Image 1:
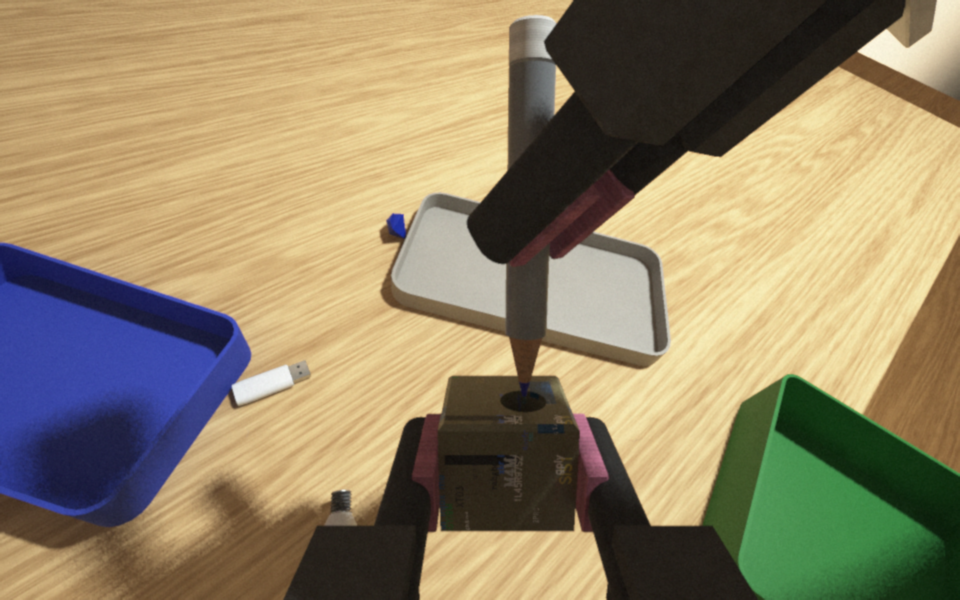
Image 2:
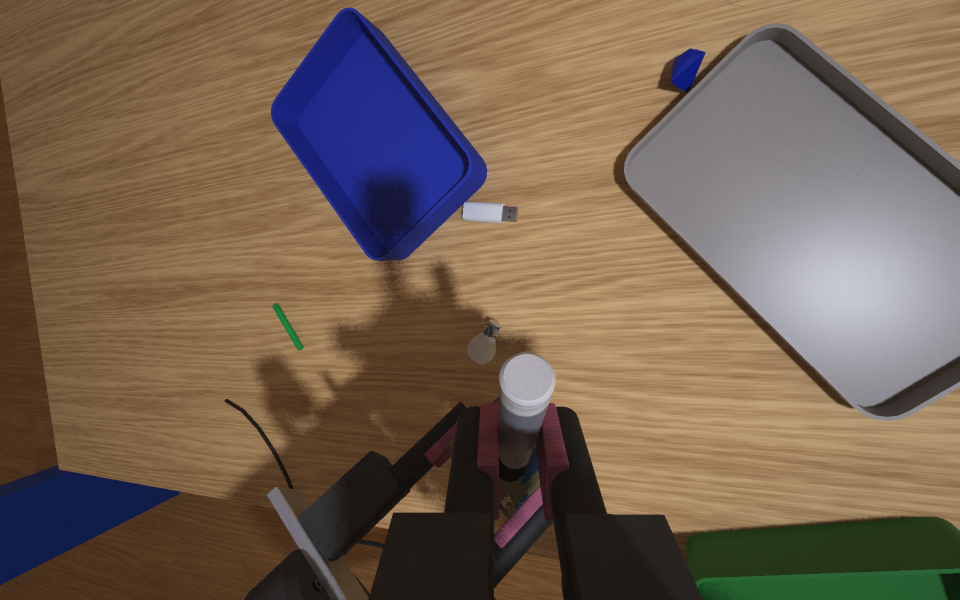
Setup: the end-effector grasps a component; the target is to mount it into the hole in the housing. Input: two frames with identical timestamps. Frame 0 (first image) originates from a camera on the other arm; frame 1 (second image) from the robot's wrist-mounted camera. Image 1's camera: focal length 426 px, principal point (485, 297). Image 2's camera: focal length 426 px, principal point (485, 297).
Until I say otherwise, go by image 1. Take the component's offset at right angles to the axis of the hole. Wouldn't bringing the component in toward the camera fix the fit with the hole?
Yes

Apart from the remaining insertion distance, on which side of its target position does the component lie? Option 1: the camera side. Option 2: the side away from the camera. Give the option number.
2

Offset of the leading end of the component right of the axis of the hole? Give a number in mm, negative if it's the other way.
0.3

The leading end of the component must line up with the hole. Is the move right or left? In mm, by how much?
0.3 mm left
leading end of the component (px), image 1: (524, 395)
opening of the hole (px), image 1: (523, 400)
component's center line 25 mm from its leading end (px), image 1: (525, 325)
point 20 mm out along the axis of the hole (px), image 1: (524, 345)
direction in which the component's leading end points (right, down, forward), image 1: [0.00, 0.97, 0.23]
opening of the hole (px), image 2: (509, 463)
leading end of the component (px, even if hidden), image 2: (512, 461)
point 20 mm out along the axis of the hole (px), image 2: (510, 455)
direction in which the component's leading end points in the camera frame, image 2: [0.02, 0.51, 0.86]
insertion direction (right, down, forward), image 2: [0.03, 0.51, 0.86]
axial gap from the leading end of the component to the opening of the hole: 1.0 mm
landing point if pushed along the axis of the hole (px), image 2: (512, 461)
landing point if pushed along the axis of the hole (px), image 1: (524, 398)
